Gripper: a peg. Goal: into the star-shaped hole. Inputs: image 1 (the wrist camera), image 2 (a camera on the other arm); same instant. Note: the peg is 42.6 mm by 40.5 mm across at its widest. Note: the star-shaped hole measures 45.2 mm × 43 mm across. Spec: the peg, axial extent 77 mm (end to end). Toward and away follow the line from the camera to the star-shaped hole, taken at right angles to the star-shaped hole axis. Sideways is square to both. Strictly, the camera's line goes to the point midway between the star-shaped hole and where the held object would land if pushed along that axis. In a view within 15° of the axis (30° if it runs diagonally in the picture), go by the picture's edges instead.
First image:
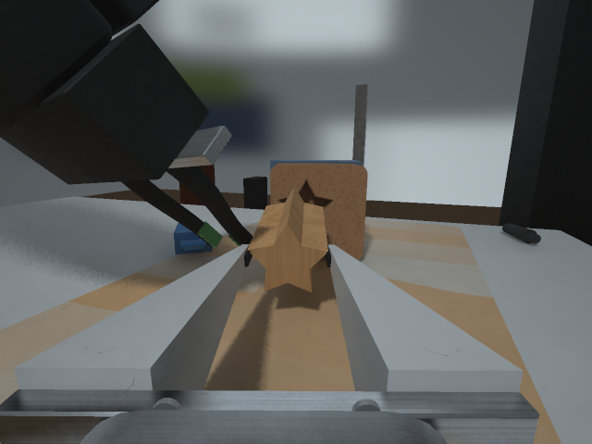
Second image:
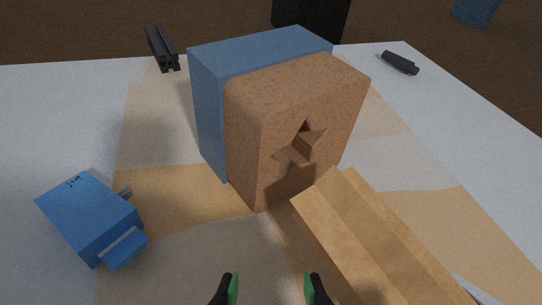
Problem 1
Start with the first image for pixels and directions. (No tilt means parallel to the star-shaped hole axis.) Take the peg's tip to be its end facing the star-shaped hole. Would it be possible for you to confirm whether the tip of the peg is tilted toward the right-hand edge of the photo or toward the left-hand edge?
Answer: It is tilted toward the right-hand edge.
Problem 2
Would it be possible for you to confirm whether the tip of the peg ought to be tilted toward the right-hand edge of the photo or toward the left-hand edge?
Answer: It ought to be tilted toward the left-hand edge.
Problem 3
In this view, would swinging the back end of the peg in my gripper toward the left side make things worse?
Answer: Yes
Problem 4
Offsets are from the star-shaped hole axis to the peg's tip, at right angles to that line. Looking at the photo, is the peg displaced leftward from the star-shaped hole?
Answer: Yes
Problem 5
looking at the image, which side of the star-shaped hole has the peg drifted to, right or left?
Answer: left
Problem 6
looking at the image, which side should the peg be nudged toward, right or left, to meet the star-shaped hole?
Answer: right
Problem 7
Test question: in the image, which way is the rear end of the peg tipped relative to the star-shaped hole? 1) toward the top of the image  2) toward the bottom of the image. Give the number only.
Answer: 2
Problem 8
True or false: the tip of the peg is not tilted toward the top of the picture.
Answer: False
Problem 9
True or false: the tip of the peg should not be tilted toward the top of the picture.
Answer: True
